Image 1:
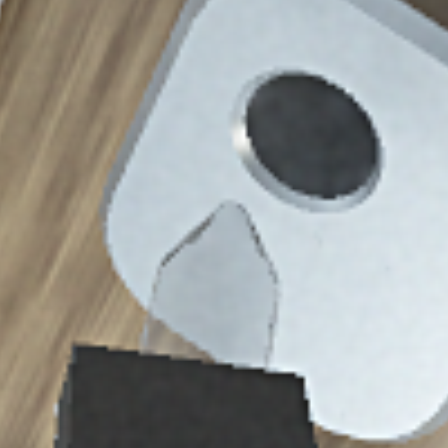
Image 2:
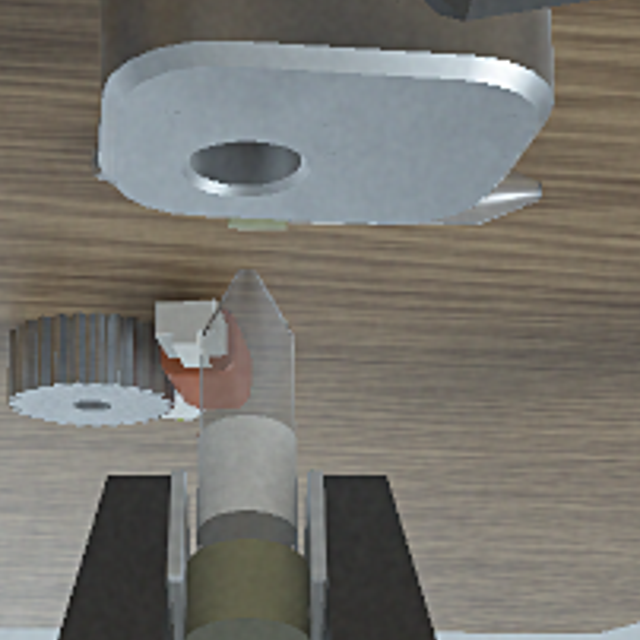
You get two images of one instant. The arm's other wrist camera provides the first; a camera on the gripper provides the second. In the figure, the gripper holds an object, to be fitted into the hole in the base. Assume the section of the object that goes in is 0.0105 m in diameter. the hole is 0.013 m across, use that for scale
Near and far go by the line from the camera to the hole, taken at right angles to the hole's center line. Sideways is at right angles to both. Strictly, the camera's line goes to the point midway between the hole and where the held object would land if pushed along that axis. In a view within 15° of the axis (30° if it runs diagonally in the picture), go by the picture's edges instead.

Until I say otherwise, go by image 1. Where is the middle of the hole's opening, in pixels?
(305, 142)
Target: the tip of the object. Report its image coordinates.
(231, 212)
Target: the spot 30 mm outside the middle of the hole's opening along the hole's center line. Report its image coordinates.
(147, 336)
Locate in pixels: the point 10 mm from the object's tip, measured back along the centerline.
(216, 292)
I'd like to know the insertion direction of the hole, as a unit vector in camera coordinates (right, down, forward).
[0.47, -0.64, 0.61]
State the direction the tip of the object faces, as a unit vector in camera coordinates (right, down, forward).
[0.15, -0.76, 0.63]
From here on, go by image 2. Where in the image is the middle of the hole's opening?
(245, 170)
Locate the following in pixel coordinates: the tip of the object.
(247, 276)
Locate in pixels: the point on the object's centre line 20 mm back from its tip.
(247, 419)
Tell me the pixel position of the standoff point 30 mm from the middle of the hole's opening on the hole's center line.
(247, 421)
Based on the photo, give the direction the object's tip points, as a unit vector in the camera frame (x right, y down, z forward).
[0.00, -0.87, 0.49]
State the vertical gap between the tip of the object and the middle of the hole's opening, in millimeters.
12
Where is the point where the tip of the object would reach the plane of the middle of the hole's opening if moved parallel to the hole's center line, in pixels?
(246, 174)
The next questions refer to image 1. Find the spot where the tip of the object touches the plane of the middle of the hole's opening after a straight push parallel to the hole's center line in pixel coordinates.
(293, 137)
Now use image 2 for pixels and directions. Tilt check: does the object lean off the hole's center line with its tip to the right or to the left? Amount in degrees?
0°
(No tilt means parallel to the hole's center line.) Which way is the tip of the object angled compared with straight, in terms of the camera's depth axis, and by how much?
Away from the camera, 20°
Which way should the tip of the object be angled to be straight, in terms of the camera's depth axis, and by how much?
Toward the camera, 20°
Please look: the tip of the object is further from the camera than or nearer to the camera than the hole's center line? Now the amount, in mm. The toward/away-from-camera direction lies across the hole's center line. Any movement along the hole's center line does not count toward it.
1 mm further
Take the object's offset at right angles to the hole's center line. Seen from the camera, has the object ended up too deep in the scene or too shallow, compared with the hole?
Too deep
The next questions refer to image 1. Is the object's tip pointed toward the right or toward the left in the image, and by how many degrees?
Toward the left, 19°
